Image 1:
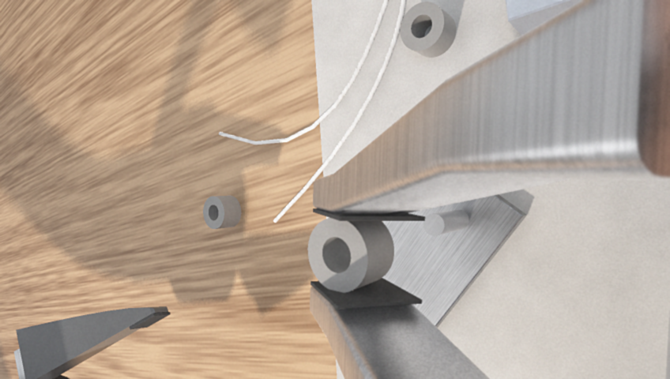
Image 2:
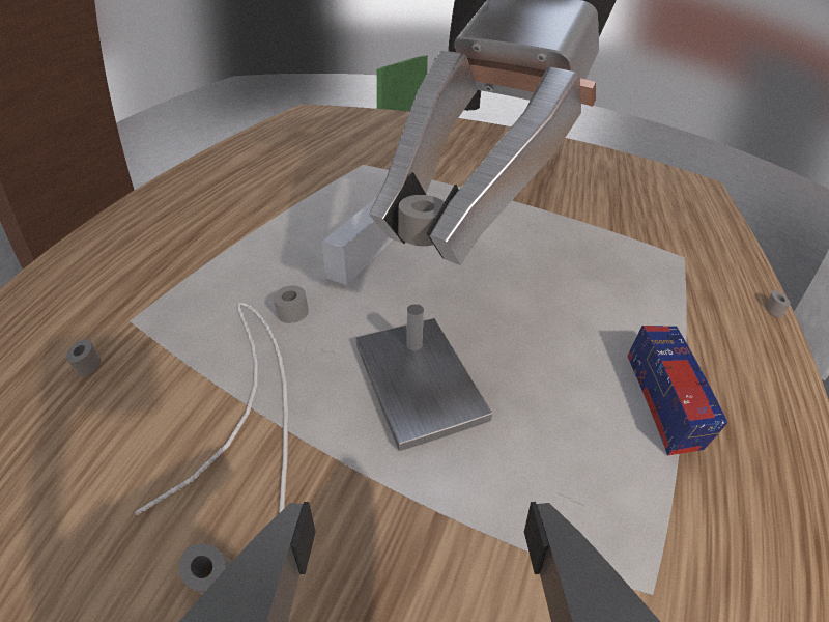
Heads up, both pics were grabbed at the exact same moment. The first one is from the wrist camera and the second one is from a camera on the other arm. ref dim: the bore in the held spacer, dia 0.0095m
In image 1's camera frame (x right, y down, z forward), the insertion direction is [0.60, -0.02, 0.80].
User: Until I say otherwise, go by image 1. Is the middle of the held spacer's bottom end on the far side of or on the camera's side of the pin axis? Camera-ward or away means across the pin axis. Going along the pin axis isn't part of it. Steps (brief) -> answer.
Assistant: Image 1: leading end at (364, 247), pin at (433, 224)
Image 2: leading end at (421, 233), pin at (415, 309)
Let g be the gap along the axis, d the offset away from image 1's camera, and s the offset downward in image 1
s ≈ 2.4 mm
In image 1 it looks 20.1 mm out along the axis: 0.42 g + 0.91 d - 0.02 s = 20.1
In image 2 it looks 32.0 mm out along the axis: 0.76 g - 0.62 d - 0.2 s = 32.0
Solving: g = 44.2 mm, d = 1.8 mm
So: far side
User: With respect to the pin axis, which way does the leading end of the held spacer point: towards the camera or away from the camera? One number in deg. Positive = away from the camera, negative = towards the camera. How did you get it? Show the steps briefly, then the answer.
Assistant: Leading end at (364, 247)
10 mm back along its center line: (343, 252)
If it were straight, that would be at (344, 251)
The difference has a component of 1.0 px away from the camera
At about 3.03 px/mm, that's 1.0 / 3.03 = 0.3 mm
Its back end leans asin(0.3 / 10) = 2° that way, so its leading end points towards the camera
So: -2
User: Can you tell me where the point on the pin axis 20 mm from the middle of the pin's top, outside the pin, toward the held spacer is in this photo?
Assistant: (408, 229)
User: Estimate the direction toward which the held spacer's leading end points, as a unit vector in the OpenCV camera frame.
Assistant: [0.61, -0.06, 0.79]
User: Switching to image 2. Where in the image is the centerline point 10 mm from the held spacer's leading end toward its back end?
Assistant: (422, 212)
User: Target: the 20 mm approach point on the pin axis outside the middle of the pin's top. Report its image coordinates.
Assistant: (416, 276)
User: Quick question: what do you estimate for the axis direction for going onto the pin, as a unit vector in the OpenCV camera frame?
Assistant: [-0.03, 0.75, 0.66]
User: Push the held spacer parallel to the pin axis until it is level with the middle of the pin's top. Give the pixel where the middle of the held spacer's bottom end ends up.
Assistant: (418, 312)
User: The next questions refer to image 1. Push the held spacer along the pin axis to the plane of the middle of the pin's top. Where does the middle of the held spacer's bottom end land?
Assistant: (430, 232)
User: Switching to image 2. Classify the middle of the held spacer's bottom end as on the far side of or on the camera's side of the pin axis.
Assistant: camera's side
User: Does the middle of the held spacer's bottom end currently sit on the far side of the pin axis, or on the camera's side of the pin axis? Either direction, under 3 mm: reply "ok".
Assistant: ok
